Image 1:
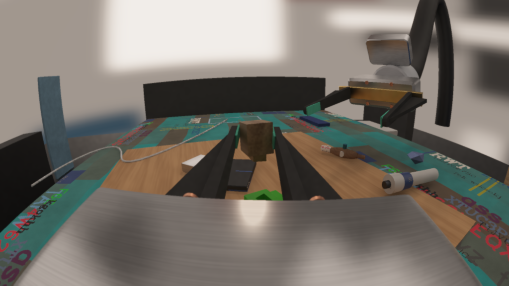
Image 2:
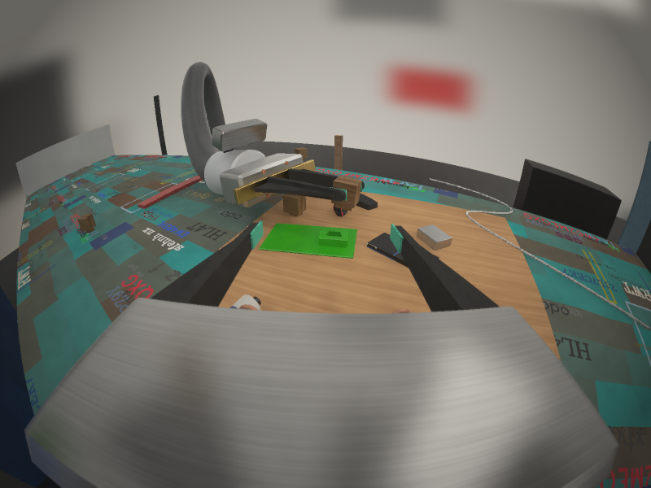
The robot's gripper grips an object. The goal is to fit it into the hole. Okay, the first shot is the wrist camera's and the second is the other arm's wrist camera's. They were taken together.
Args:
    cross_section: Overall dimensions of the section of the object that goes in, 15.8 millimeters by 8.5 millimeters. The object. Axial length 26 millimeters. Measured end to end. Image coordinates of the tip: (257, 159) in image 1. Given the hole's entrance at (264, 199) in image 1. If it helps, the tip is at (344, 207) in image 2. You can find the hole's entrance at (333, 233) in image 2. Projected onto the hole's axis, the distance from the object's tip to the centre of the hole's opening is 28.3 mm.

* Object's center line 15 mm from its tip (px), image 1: (255, 138)
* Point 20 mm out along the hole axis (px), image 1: (264, 174)
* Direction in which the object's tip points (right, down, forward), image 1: [0.06, 0.98, 0.20]
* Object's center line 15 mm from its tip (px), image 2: (346, 192)
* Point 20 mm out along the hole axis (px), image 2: (334, 215)
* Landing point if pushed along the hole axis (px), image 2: (343, 234)
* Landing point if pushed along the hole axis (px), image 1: (257, 194)
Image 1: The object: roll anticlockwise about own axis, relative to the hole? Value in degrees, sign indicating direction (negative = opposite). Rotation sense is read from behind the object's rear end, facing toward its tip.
-12
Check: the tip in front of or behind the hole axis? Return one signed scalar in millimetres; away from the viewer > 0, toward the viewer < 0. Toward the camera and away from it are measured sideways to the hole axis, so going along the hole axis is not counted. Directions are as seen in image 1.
7.9
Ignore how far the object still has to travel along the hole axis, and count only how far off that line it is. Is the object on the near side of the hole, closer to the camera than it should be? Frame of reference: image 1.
No
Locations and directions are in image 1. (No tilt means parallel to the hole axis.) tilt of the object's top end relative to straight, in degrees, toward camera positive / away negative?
-5°
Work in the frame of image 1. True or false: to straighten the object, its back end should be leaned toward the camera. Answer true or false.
true
